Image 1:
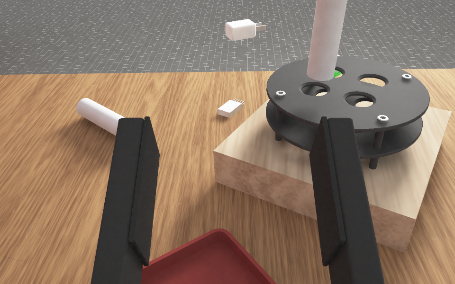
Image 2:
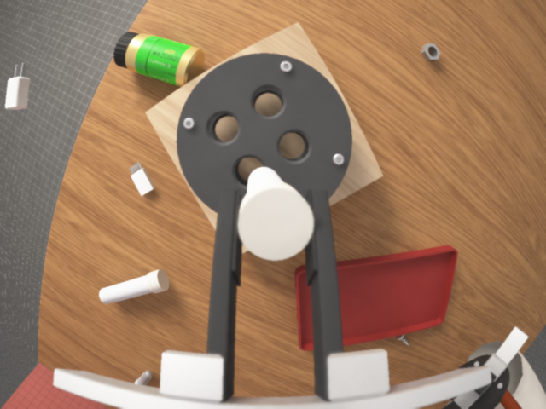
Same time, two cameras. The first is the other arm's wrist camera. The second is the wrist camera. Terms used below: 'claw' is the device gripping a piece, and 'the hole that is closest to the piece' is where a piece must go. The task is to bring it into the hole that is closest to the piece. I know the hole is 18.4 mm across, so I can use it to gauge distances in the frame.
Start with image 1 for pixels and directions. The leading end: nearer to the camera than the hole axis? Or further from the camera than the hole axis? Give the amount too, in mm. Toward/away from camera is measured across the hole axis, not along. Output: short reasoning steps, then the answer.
Leading end at (320, 75), hole at (314, 88)
Gap along the axis ≈ 14.8 mm
Pushed straight in, it lands at (318, 95)
Its miss has a component of 6.5 px nearer to the camera
Scale that way ≈ 0.67 px/mm
Offset = 6.5 / 0.67 = 9.7 mm
Final answer: Nearer, 9.7 mm
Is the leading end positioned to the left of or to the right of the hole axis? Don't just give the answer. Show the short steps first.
Leading end at (320, 75), hole at (314, 88)
Gap along the axis ≈ 14.8 mm
Pushed straight in, it lands at (318, 95)
Its miss has a component of 4.1 px to the right
Scale that way ≈ 1.46 px/mm
Offset = 4.1 / 1.46 = 2.8 mm
Final answer: Right
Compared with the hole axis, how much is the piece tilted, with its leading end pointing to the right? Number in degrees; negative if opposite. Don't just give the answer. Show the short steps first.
Leading end at (320, 75)
30 mm back along its center line: (326, 32)
If it were straight, that would be at (324, 32)
The difference has a component of 2.2 px to the right
At about 1.64 px/mm, that's 2.2 / 1.64 = 1.3 mm
Its tail end leans asin(1.3 / 30) = 2° that way, so its leading end points to the left
Final answer: -2
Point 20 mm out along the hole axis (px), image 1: (317, 62)
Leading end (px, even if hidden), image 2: (263, 182)
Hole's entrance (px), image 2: (249, 172)
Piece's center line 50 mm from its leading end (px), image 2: (269, 201)
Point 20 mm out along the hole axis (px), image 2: (246, 176)
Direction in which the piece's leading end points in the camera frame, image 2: [-0.06, -0.23, 0.97]
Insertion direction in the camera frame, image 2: [0.00, -0.23, 0.97]
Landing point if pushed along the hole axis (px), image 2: (264, 179)
